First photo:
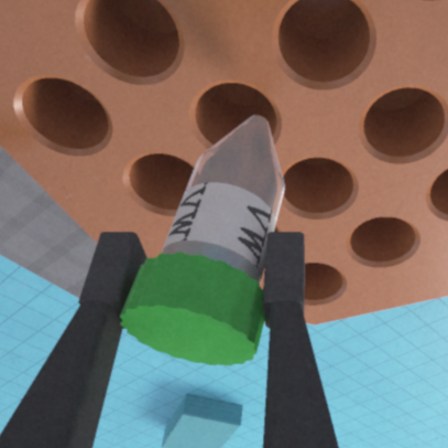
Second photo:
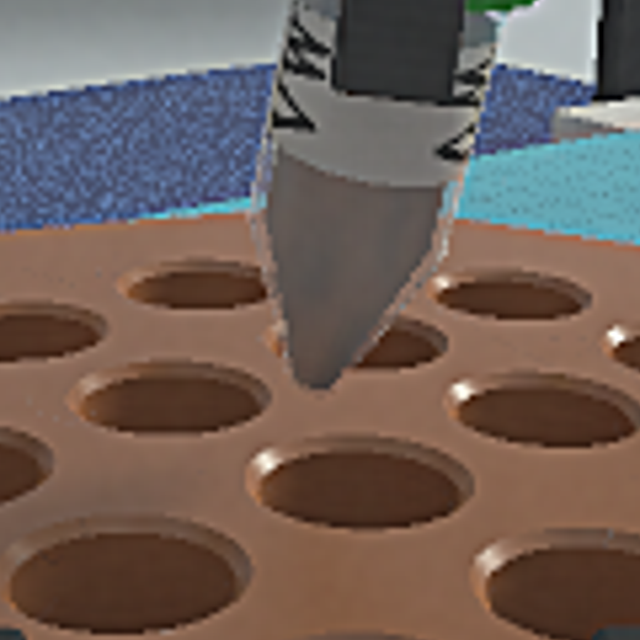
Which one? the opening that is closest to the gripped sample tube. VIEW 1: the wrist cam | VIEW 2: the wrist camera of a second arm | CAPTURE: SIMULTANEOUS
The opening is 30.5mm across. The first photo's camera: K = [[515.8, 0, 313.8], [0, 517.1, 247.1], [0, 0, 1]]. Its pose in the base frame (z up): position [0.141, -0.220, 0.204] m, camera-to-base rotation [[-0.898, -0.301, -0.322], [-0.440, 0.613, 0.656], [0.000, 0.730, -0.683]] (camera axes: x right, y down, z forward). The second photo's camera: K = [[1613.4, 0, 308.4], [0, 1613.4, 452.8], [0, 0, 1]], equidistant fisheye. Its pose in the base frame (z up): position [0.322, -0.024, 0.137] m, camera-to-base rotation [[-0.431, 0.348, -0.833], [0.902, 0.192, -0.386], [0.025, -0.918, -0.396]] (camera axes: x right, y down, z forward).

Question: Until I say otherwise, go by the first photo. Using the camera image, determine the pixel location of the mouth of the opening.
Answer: (235, 122)
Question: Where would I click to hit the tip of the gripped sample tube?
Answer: (258, 123)
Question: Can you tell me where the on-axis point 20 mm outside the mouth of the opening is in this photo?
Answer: (229, 155)
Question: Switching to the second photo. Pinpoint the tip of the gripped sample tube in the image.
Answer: (312, 383)
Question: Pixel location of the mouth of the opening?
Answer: (359, 479)
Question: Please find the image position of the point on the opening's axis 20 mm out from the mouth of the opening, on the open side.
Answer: (364, 352)
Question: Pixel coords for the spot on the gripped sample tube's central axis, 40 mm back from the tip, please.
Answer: (366, 143)
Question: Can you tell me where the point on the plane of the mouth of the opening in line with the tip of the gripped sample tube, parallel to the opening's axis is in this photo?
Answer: (310, 451)
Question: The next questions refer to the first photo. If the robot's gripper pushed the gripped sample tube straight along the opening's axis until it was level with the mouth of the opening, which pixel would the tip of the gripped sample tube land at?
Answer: (260, 105)
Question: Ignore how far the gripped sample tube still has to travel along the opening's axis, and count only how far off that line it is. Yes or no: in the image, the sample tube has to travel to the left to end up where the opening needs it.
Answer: Yes
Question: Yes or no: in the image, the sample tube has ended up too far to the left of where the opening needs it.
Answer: No
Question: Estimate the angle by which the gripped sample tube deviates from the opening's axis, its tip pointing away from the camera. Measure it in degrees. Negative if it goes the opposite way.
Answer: -11.3
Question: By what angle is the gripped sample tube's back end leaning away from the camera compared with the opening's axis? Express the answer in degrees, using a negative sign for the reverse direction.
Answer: 11.3
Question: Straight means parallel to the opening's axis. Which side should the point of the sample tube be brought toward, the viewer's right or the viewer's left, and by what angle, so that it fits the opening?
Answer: The viewer's left, 7.1°
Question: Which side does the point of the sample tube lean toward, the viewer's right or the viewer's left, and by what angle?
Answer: The viewer's right, 7.1°
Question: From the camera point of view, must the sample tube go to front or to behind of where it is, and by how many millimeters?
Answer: To behind, 9.2 mm
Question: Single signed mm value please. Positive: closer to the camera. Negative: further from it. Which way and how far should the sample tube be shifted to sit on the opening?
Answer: -9.2
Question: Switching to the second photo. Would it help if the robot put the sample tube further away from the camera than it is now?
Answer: No
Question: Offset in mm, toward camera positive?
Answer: -9.6 mm
